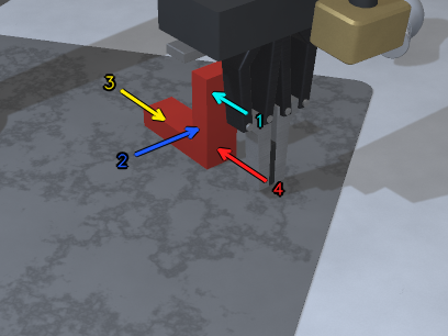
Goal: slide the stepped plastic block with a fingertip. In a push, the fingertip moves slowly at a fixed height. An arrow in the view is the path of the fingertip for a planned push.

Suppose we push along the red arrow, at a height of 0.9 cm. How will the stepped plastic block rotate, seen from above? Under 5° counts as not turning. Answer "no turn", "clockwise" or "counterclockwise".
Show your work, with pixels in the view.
The push goes from [265, 180] to [219, 149].
In the view, it goes mostly left.
The center of mass is at [199, 120]. Projected to the push's height, it's at [199, 137].
The push's line passes through the center of mass.
Pushing left, through the center of mass, slides it with almost no turn.
Answer: no turn
